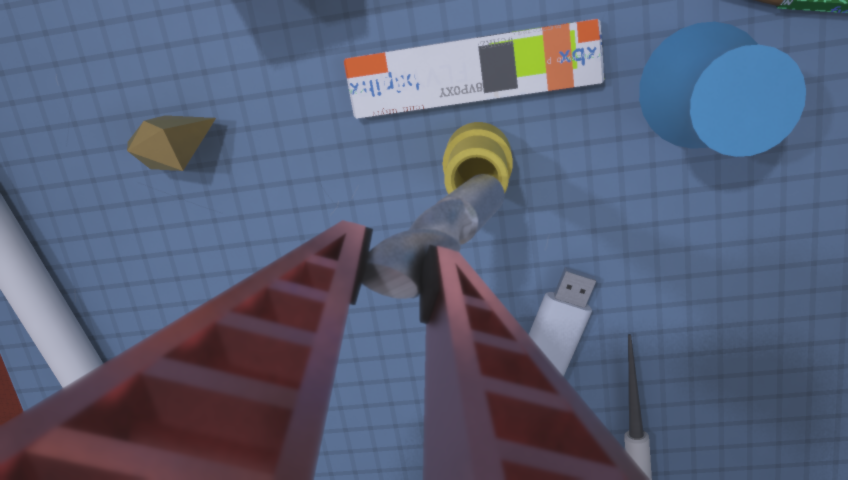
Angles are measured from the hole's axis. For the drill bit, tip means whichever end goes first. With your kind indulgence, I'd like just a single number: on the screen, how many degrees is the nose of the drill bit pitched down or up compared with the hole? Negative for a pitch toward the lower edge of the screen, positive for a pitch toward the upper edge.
-4°

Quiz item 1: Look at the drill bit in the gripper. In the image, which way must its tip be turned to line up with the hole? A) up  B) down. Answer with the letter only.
A

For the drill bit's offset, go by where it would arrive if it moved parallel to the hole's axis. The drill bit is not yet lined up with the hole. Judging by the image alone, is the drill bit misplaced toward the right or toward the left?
Toward the right

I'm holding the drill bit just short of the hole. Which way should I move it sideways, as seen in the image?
Left.

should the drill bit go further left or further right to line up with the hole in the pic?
further left

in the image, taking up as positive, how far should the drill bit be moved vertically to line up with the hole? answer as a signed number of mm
+2.0 mm

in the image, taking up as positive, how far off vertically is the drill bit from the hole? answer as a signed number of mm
-2.0 mm

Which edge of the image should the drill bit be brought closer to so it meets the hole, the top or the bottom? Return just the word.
top

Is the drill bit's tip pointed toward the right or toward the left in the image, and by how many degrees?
Toward the right, 12°

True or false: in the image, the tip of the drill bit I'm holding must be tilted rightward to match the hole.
False
